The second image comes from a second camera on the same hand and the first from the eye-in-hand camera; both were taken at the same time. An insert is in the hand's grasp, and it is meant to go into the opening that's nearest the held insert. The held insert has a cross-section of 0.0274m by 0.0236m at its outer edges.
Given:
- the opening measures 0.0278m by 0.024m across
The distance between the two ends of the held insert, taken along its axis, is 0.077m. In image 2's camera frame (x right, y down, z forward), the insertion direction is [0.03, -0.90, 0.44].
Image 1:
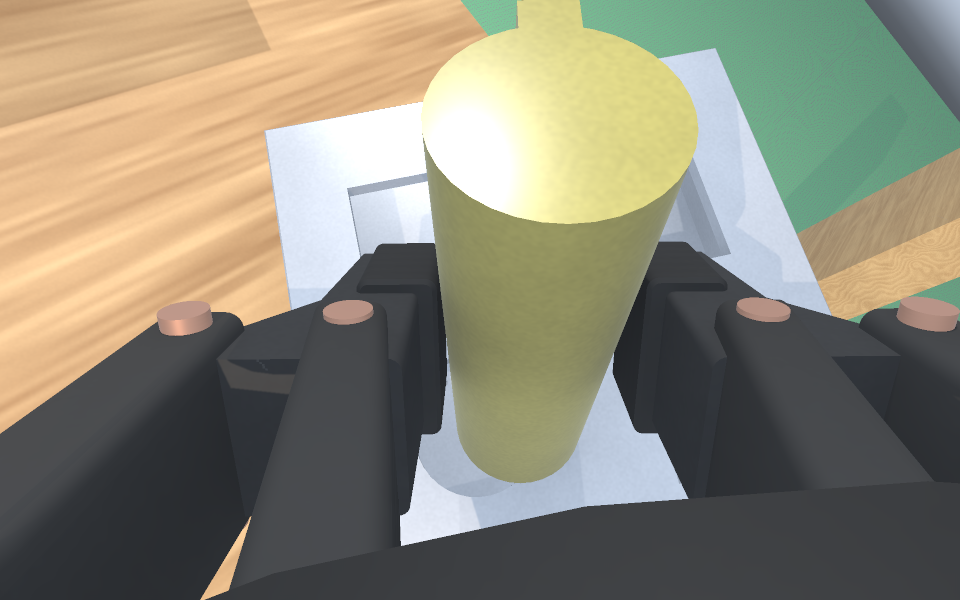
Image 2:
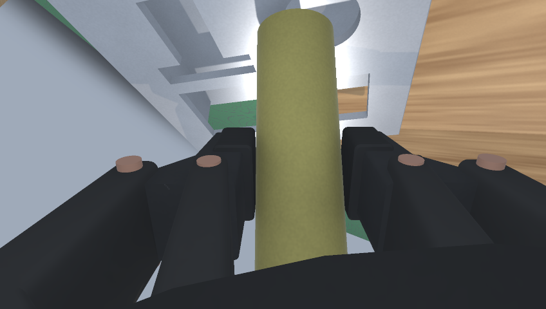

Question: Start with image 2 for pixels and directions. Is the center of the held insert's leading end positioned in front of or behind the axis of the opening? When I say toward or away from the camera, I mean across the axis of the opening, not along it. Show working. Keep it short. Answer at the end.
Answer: Tip at (295, 35), opening at (321, 21)
Gap along the axis ≈ 4.3 mm
Pushed straight in, it lands at (295, 25)
Its miss has a component of 2.2 px away from the viewer
Scale that way ≈ 2.6 px/mm
Offset = 2.2 / 2.6 = 0.8 mm
Answer: Behind
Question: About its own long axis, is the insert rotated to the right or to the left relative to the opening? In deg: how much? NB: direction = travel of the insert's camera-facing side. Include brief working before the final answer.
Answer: Across its tip, its midline runs from (257, 35) to (332, 35)
Matched to the opening, that would run from (258, 41) to (333, 29)
So it's rolled about 13° to the right
Answer: Right, 13°
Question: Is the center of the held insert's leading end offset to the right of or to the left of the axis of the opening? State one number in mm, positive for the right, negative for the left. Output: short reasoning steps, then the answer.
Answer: Tip at (295, 35), opening at (321, 21)
Gap along the axis ≈ 4.3 mm
Pushed straight in, it lands at (295, 25)
Its miss has a component of 26.1 px to the left
Scale that way ≈ 3.2 px/mm
Offset = 26.1 / 3.2 = 8.2 mm
Answer: -8.2
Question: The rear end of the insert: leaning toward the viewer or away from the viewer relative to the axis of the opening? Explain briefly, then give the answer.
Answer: If it were straight, the insert would be seen about 43° from end-on
It's seen about 54° from end-on
Its rear end leans 54 - 43 = 11° away from the viewer, so its tip points toward the viewer
Answer: Away
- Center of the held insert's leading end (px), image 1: (518, 420)
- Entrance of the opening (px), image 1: (476, 433)
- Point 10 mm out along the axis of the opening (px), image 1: (477, 426)
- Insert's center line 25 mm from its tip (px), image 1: (525, 366)
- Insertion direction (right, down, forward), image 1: [-0.02, 0.33, 0.94]
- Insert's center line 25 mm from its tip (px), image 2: (296, 109)
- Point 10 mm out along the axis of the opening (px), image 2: (322, 45)
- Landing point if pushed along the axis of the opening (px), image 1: (516, 424)
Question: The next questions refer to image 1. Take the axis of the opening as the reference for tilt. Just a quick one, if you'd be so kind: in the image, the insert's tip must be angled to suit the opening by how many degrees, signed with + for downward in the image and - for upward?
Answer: -11°
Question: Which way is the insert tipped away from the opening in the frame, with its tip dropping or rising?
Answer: dropping
